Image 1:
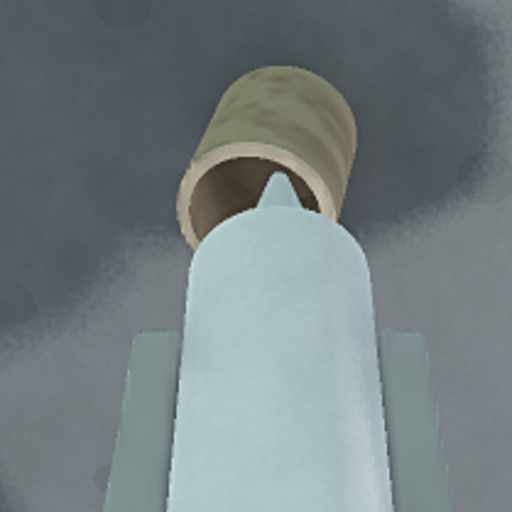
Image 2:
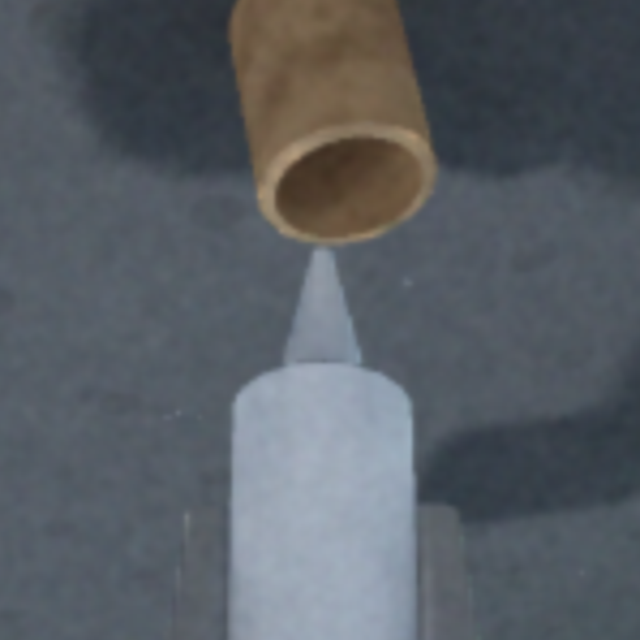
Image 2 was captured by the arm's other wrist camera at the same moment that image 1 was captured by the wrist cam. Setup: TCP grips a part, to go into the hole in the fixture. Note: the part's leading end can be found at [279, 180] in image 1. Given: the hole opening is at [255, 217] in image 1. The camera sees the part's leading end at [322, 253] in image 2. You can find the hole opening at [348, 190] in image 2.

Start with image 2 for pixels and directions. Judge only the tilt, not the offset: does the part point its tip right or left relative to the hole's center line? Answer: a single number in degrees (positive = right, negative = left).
+8.9
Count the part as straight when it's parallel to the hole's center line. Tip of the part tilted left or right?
Right
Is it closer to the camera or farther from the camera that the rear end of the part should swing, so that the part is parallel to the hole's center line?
Farther
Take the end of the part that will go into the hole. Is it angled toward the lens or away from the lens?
Away from the lens
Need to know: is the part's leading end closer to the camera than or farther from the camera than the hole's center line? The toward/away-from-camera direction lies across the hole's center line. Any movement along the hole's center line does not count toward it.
Farther
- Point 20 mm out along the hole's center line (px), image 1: [220, 315]
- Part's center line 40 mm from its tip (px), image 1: [279, 427]
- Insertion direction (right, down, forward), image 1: [0.14, -0.60, 0.79]
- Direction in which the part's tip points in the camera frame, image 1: [-0.02, -0.64, 0.77]
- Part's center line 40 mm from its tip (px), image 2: [323, 610]
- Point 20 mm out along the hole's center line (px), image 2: [385, 361]
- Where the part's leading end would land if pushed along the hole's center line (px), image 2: [318, 233]
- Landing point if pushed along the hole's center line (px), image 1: [283, 169]
